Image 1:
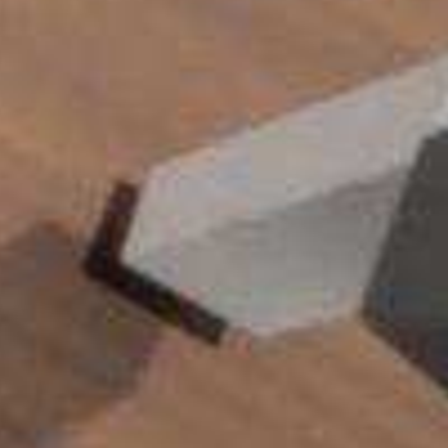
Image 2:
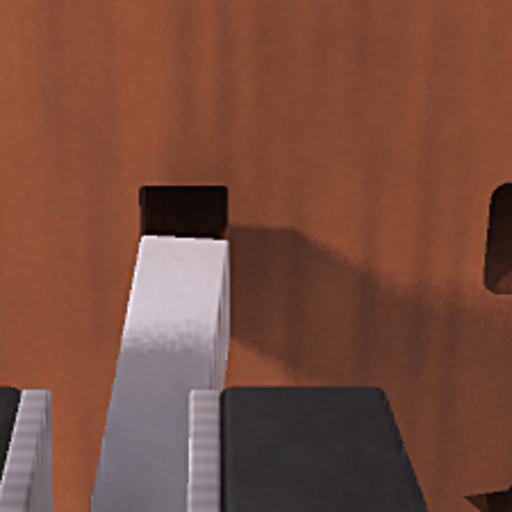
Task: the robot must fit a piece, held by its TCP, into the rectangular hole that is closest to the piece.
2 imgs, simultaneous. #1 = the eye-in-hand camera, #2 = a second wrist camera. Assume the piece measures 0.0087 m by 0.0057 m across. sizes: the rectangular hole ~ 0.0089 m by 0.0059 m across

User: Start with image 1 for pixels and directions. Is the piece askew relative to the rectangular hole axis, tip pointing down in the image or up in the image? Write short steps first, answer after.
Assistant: Tip at (208, 251)
10 mm back along its center line: (341, 208)
If it were straight, that would be at (342, 229)
The difference has a component of 20.3 px up in the image
At about 21.26 px/mm, that's 20.3 / 21.26 = 1.0 mm
Its tail end leans asin(1.0 / 10) = 6° that way, so its tip points down in the image
Answer: Down
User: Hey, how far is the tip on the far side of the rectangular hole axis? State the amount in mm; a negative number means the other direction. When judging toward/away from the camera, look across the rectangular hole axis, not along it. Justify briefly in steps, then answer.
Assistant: Image 1: tip at (208, 251), rectangular hole at (167, 263)
Image 2: tip at (186, 289), rectangular hole at (184, 239)
Let g be the gap along the axis, d the offset away from image 1's camera, and s the offset downward in image 1
s ≈ -0.3 mm
In image 1 it looks 2.0 mm out along the axis: 0.58 g + 0.81 d = 2.0
In image 2 it looks 3.2 mm out along the axis: 0.63 g - 0.62 d - 0.48 s = 3.2
Solving: g = 4.3 mm, d = -0.6 mm
Answer: -0.6
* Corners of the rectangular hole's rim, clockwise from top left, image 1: (117, 175), (255, 254), (217, 351), (78, 273)
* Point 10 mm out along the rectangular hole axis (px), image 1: (294, 242)
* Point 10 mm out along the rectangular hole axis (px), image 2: (182, 342)
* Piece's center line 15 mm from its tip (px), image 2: (158, 467)
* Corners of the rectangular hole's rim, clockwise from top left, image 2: (138, 185), (229, 185), (228, 290), (141, 290)
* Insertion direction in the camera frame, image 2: [0.00, -0.47, 0.88]
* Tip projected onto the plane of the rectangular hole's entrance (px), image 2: (186, 246)
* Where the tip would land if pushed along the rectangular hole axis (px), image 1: (156, 260)
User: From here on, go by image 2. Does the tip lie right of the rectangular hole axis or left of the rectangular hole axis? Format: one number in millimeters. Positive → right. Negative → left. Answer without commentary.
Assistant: 0.2
